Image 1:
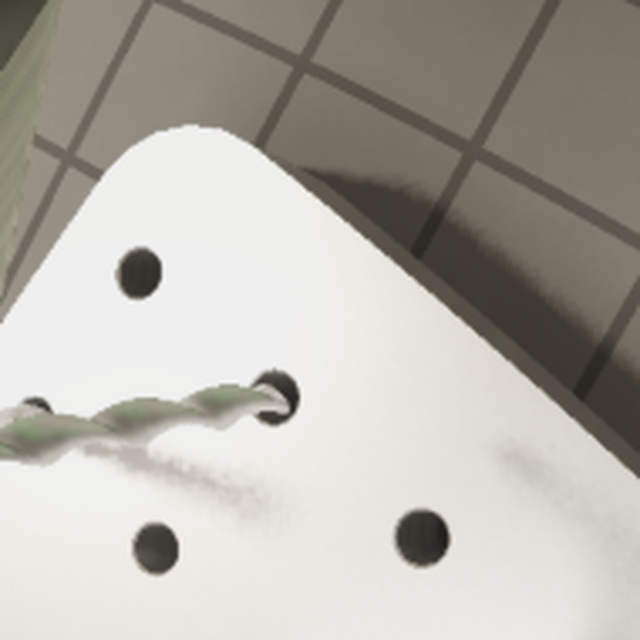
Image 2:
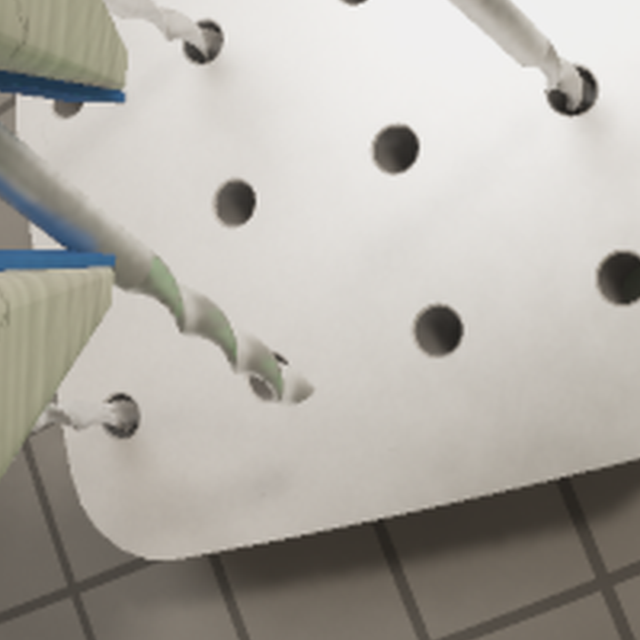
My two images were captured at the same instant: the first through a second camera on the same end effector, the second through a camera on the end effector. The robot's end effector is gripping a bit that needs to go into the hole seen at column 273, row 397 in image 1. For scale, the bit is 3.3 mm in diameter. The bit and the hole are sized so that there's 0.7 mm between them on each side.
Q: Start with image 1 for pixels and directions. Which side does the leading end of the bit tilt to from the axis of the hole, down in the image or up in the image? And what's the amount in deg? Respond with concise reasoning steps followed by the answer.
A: Leading end at (273, 398)
20 mm back along its center line: (72, 435)
If it were straight, that would be at (135, 385)
The difference has a component of 56.5 px down in the image
At about 16.28 px/mm, that's 56.5 / 16.28 = 3.5 mm
Its rear end leans asin(3.5 / 20) = 10° that way, so its leading end points up in the image
Answer: 10° up
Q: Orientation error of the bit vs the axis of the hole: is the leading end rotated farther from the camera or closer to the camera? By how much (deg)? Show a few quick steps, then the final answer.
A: Leading end at (273, 398)
20 mm back along its center line: (72, 435)
If it were straight, that would be at (135, 385)
The difference has a component of 65.9 px farther from the camera
At about 13.84 px/mm, that's 65.9 / 13.84 = 4.8 mm
Its rear end leans asin(4.8 / 20) = 14° that way, so its leading end points closer to the camera
Answer: 14° closer
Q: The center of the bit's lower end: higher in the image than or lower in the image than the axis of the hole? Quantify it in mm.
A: 0.1 mm lower
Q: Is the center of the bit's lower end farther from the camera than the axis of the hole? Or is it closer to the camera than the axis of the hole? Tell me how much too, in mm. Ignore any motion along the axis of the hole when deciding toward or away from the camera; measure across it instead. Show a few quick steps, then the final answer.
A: Image 1: leading end at (273, 398), hole at (273, 397)
Image 2: leading end at (297, 395), hole at (437, 331)
Let g be the gap along the axis, d the offset away from image 1's camera, and s the offset downward in image 1
s ≈ 0.1 mm
In image 1 it looks 0.0 mm out along the axis: 0.41 g + 0.91 d = 0.0
In image 2 it looks 10.6 mm out along the axis: 0.34 g - 0.5 d + 0.8 s = 10.6
Solving: g = 18.6 mm, d = -8.4 mm
Answer: 8.4 mm closer
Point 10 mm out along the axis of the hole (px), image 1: (223, 392)
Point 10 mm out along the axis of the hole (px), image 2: (399, 325)
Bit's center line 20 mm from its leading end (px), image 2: (183, 307)
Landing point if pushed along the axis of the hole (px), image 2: (382, 396)
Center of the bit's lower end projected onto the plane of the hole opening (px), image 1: (361, 408)
